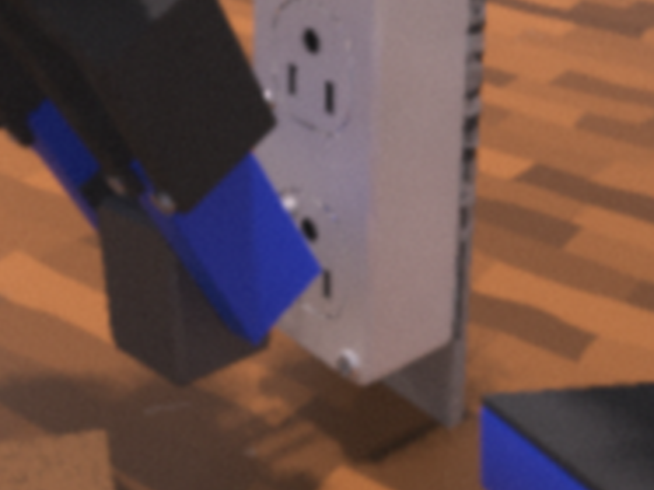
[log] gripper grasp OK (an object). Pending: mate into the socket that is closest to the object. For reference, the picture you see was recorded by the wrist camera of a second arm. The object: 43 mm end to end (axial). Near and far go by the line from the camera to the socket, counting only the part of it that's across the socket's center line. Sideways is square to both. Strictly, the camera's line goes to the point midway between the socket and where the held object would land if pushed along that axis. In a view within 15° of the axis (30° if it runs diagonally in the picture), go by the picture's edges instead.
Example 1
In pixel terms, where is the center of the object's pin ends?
[294, 231]
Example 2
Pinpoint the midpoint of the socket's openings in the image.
[309, 253]
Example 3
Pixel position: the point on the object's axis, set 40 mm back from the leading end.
[146, 289]
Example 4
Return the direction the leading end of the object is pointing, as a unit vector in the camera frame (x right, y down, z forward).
[0.77, -0.20, 0.61]
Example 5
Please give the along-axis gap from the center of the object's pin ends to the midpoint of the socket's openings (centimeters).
0.19 cm
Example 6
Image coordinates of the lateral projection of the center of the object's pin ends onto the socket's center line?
[302, 255]
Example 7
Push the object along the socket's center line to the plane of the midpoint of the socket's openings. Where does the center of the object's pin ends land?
[301, 229]
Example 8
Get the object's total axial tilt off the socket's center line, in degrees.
1 degree
